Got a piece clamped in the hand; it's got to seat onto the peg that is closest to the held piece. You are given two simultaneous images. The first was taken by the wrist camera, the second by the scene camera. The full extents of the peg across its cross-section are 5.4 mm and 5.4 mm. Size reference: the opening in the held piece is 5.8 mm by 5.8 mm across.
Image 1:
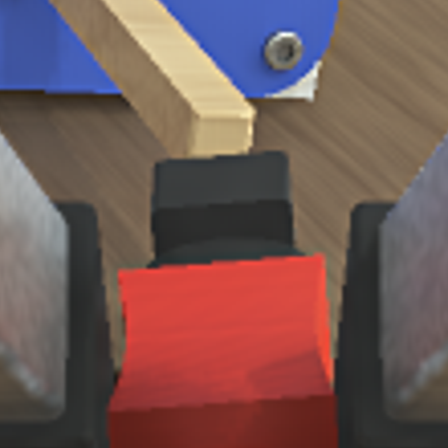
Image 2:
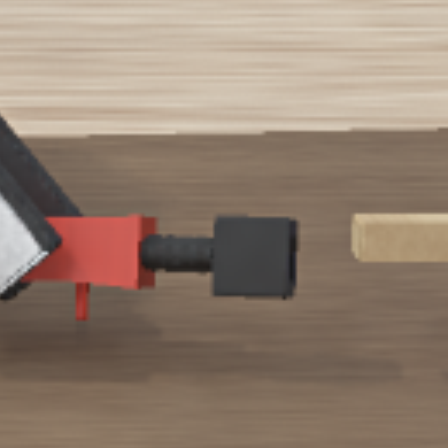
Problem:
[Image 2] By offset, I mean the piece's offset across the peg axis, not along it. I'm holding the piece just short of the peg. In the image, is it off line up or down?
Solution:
down
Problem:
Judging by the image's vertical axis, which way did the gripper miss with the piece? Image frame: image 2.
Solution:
Down
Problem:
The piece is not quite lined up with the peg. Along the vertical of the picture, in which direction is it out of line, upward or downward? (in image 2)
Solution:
Downward
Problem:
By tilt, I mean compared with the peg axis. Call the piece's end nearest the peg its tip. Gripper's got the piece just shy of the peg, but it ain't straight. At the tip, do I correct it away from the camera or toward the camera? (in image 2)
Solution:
Away
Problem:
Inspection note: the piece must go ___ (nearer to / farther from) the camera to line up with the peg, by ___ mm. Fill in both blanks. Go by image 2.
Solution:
Nearer to, 2 mm
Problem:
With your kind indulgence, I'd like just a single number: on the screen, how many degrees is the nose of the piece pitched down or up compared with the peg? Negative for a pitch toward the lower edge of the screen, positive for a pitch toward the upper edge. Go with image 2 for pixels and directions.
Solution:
-3°
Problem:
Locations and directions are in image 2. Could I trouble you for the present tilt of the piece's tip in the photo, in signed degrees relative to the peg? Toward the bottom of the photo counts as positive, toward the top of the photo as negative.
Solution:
+3°
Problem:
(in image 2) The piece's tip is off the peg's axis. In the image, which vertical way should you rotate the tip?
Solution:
Up
